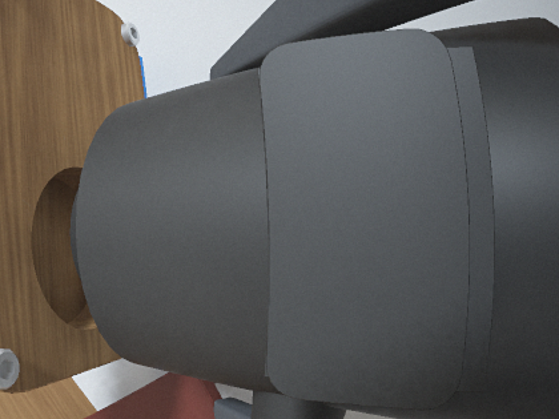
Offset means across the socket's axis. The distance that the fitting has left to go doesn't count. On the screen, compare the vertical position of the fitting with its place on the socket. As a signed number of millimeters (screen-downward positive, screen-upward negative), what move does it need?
+2 mm
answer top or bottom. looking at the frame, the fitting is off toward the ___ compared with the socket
top
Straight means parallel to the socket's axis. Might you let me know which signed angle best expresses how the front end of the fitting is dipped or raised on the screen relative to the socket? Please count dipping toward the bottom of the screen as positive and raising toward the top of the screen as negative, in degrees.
-4°
